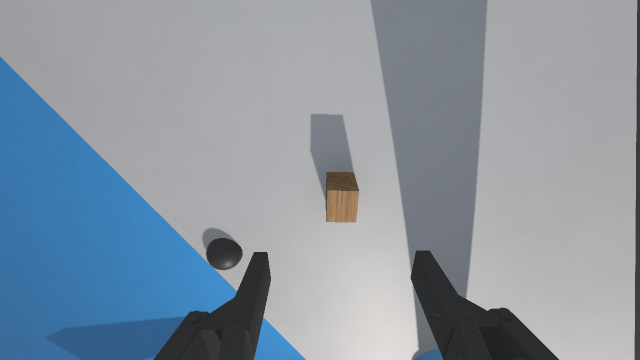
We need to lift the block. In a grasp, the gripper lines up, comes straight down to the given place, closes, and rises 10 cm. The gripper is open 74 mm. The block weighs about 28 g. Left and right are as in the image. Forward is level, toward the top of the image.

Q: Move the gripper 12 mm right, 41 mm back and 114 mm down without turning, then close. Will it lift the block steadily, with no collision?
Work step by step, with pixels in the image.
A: Open fingertips: (305, 209) and (381, 208)
Their height above the table: 44 mm
Way in: clear.
Between the pads: nothing. They close 2 mm short of it.
Answer: No

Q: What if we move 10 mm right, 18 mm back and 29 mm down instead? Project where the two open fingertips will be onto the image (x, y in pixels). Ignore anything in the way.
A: (295, 253) and (409, 252)

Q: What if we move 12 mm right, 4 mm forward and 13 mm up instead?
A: (289, 281) and (449, 279)

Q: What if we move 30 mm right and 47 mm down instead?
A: (325, 213) and (434, 212)

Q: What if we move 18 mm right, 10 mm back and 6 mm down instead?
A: (306, 272) and (440, 270)

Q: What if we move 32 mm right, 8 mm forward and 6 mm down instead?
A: (331, 245) and (473, 243)

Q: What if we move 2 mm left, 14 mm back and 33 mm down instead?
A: (277, 244) and (390, 243)

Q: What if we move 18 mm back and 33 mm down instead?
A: (280, 248) and (392, 247)
